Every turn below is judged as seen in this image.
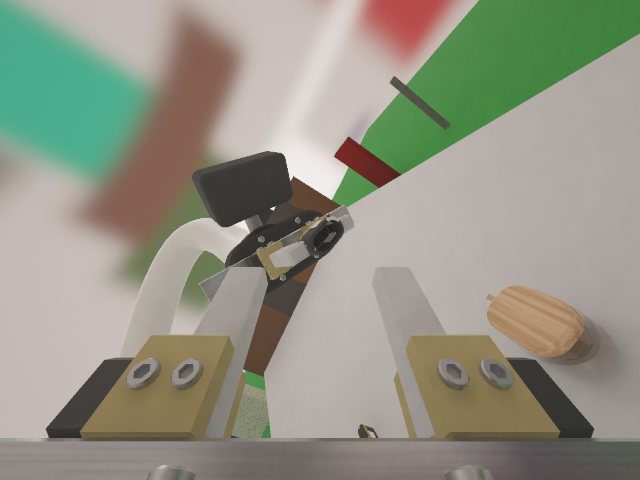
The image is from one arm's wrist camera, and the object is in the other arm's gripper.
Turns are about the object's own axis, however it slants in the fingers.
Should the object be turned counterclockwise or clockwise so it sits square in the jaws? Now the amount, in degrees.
Clockwise, 18°

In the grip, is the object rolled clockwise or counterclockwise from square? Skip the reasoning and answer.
Counterclockwise

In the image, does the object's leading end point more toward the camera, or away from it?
Toward
